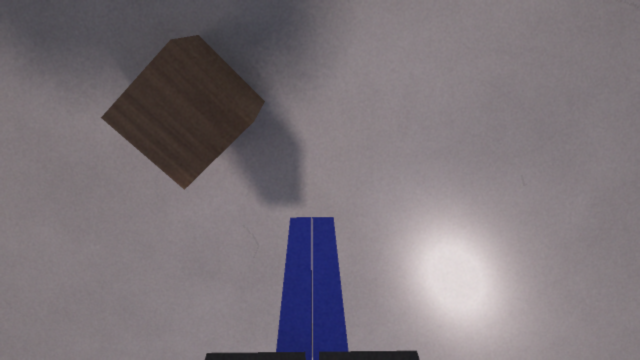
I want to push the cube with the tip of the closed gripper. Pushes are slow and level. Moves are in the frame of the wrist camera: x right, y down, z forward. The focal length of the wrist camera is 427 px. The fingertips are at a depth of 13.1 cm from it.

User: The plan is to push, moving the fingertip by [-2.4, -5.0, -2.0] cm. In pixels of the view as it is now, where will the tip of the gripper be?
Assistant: [216, 68]

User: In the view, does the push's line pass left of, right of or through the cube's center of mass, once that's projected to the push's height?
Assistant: Right of it

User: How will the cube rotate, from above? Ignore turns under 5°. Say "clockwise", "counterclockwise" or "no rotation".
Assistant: counterclockwise
